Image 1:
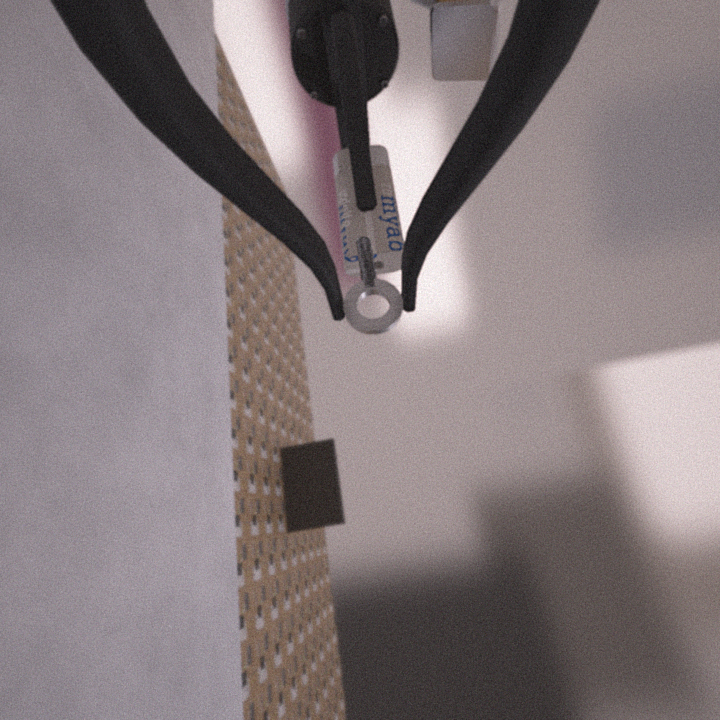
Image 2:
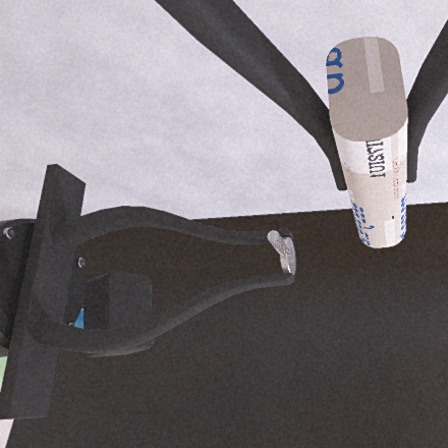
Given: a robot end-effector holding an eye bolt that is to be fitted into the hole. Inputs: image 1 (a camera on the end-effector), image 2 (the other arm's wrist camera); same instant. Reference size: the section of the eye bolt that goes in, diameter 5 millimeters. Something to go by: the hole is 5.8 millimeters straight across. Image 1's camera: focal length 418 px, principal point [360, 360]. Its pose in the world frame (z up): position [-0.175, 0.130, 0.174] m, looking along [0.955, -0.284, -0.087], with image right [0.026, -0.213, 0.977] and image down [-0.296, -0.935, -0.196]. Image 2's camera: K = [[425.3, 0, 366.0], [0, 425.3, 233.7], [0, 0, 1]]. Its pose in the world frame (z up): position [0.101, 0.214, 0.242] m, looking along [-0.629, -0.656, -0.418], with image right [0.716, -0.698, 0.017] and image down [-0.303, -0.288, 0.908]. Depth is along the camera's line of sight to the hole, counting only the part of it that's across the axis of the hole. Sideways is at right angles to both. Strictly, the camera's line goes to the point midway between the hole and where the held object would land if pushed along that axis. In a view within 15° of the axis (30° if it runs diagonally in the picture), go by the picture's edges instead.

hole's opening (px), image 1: [378, 265]
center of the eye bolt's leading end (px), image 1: [363, 240]
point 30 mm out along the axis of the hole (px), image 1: [386, 325]
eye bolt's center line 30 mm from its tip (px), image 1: [375, 321]
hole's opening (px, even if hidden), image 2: [382, 212]
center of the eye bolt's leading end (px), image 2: [273, 235]
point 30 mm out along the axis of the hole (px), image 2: [385, 243]
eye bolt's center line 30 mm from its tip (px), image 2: [291, 260]
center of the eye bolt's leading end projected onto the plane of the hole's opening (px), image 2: [256, 214]
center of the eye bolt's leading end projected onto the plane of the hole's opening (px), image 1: [356, 191]

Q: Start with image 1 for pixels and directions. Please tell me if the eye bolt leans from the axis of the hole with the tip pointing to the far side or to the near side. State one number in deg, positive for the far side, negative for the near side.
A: 0.0

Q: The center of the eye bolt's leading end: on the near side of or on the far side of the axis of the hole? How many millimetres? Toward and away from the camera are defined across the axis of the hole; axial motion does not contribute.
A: near side, 44.9 mm

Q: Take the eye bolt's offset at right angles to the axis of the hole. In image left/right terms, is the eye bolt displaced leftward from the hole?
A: Yes

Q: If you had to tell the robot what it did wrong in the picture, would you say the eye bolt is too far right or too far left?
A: I'd say it's too far left.

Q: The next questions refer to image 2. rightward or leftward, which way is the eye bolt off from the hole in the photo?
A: leftward

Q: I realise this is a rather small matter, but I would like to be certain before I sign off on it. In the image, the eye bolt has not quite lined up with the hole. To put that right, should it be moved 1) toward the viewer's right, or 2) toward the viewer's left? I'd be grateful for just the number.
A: 1
